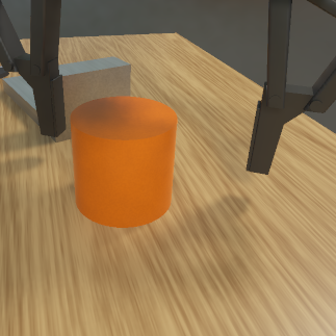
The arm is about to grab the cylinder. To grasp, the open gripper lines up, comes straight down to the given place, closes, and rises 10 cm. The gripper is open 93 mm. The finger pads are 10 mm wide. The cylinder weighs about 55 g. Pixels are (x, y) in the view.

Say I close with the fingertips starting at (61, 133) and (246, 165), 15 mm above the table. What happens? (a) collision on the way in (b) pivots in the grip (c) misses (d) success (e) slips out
e
